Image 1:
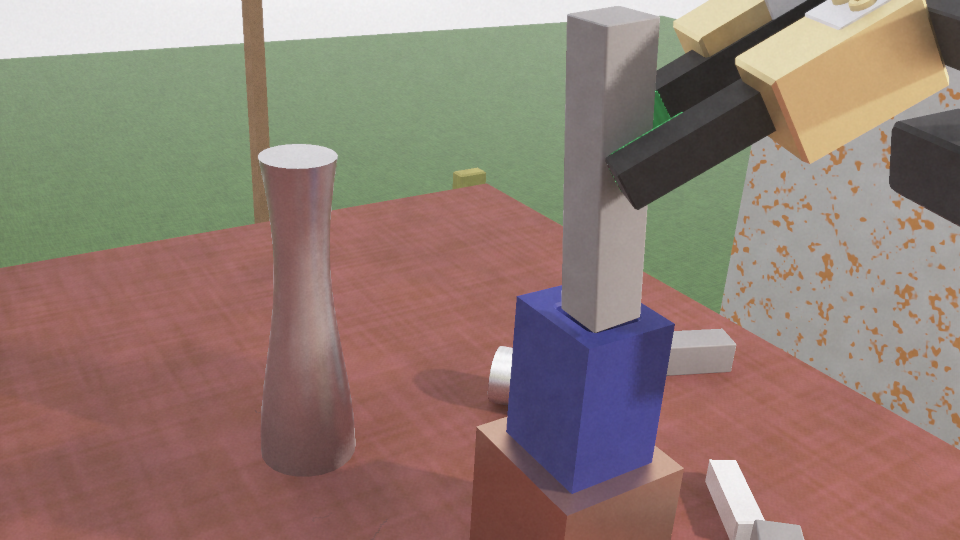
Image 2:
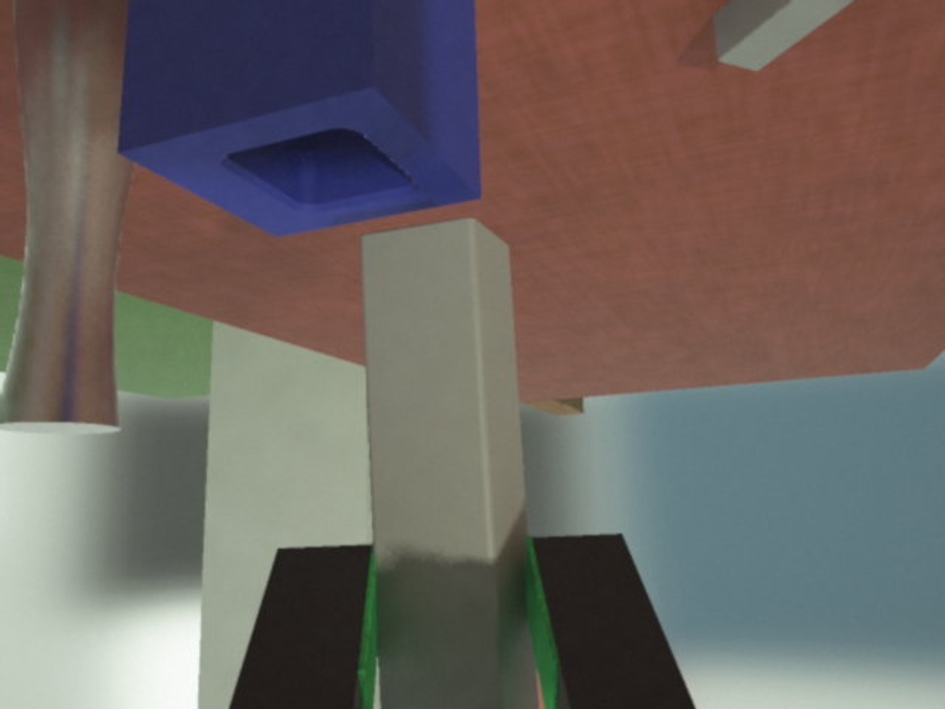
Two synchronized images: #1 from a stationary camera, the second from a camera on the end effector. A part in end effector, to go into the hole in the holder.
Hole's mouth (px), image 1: [597, 311]
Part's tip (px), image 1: [600, 312]
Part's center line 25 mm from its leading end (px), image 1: [603, 233]
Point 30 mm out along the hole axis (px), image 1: [608, 220]
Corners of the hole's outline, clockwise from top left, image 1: [553, 305], [601, 292], [642, 318], [592, 332]
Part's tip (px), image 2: [437, 239]
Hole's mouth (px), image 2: [324, 175]
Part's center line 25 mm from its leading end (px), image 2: [447, 419]
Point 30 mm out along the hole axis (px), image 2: [321, 395]
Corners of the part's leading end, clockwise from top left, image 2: [357, 234], [473, 215], [510, 244], [408, 260]
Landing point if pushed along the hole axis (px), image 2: [436, 187]
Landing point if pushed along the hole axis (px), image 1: [597, 336]
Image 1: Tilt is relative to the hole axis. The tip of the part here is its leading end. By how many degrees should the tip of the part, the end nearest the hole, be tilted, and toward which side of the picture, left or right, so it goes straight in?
4° to the left
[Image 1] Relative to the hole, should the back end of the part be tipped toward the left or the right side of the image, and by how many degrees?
Toward the right side, 4 degrees
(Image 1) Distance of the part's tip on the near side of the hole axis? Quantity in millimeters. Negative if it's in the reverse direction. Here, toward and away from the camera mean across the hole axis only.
15.6
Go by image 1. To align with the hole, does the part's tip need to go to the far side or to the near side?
Far side
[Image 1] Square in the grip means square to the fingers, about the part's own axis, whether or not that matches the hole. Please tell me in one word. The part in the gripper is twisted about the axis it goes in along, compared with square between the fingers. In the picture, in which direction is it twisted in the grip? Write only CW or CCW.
CCW
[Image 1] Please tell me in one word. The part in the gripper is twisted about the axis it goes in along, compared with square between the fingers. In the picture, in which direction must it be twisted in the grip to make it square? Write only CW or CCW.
CW
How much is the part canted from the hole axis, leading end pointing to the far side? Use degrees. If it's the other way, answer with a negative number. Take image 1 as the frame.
3
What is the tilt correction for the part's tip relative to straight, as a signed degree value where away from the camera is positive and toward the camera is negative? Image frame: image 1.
-3°
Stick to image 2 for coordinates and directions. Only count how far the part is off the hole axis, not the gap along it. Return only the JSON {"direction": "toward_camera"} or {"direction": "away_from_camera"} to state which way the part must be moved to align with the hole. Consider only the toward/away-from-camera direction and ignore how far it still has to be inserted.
{"direction": "toward_camera"}
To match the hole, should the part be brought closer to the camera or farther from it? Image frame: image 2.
Closer
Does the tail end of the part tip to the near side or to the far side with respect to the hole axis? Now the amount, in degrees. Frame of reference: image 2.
Far side, 5°
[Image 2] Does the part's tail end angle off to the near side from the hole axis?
No
